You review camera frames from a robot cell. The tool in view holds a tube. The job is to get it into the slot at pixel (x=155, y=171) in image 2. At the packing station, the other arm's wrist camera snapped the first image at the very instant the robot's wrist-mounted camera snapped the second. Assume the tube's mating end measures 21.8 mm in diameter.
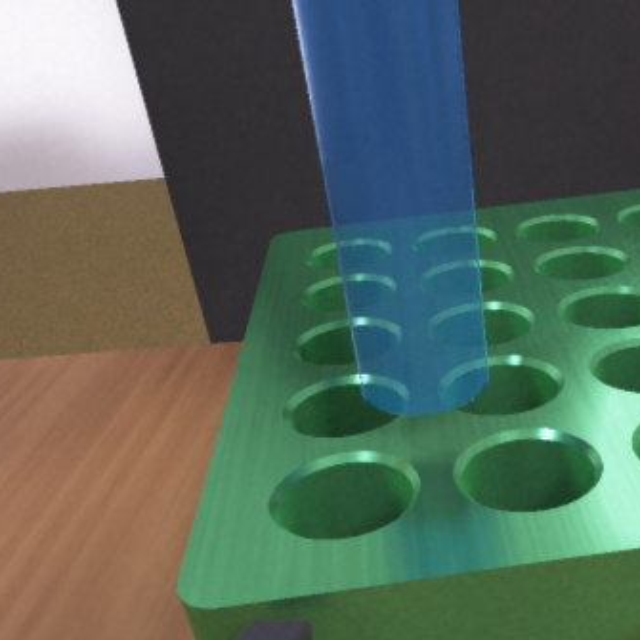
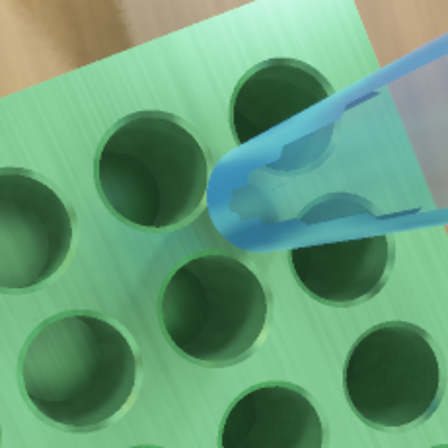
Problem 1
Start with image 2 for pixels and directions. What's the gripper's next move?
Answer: Move the tube 18.9 mm left and 5.7 mm up in the image. Then slide it straight in.
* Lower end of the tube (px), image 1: (425, 387)
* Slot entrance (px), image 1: (527, 467)
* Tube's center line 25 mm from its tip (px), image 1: (407, 245)
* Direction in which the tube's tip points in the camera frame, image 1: [0.09, 0.84, 0.54]
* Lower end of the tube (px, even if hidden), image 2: (259, 198)
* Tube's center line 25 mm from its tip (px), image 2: (295, 186)
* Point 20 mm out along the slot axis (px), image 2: (173, 159)
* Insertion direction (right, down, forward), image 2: [-0.33, -0.04, 0.94]
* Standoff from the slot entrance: 10.5 mm
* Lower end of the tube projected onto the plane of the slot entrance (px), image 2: (245, 202)
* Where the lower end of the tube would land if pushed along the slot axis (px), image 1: (432, 439)
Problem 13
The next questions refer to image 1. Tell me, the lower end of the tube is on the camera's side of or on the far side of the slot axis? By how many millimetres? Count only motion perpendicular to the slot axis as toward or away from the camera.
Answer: 11.8 mm to the far side
